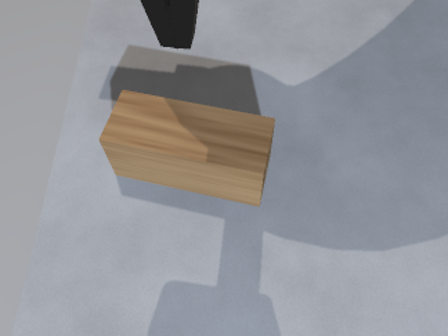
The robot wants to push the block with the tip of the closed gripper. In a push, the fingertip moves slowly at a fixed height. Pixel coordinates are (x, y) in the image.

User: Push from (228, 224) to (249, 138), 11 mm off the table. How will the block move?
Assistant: It slides, and turns counterclockwise by about 45° (seen from above).
